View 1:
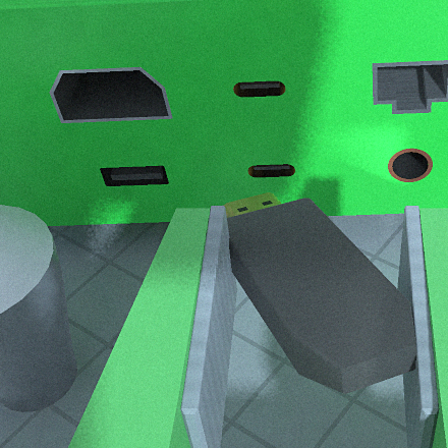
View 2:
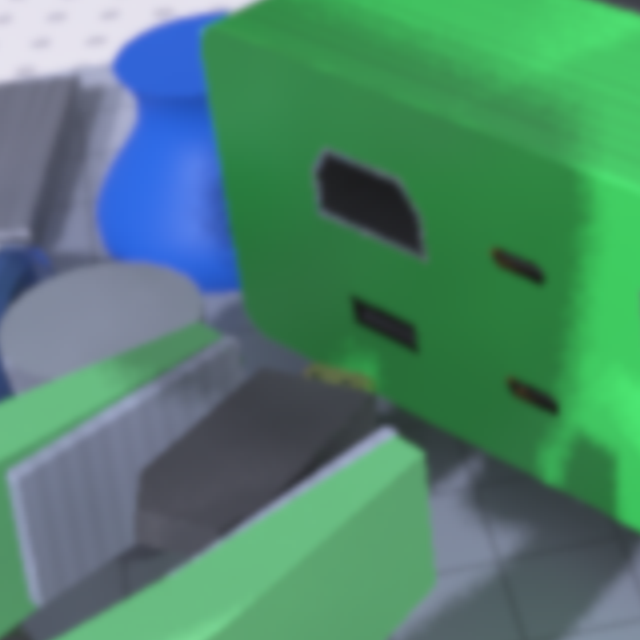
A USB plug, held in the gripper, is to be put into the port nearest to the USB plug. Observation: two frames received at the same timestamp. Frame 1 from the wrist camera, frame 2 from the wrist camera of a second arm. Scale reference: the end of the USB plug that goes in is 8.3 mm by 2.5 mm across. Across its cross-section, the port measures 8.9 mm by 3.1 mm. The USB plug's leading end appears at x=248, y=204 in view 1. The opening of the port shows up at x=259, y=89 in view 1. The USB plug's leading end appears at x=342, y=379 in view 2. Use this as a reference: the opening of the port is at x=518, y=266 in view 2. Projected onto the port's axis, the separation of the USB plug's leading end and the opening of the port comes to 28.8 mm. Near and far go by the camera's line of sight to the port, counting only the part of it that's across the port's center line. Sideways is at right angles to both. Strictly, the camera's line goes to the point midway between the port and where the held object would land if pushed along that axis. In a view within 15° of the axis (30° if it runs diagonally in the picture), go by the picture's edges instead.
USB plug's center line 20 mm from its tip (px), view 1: x=300, y=269
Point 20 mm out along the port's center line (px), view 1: x=251, y=167
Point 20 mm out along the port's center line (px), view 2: x=397, y=345
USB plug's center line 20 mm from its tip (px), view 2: x=269, y=447
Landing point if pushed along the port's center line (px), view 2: x=519, y=262
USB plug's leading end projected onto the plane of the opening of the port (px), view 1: x=260, y=86

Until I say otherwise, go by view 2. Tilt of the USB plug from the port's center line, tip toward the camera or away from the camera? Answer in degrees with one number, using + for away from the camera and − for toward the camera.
29

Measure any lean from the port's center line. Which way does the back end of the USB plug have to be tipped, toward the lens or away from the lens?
Away from the lens

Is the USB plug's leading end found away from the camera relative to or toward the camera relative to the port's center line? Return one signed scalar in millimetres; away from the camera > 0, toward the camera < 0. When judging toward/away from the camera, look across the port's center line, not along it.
-0.6
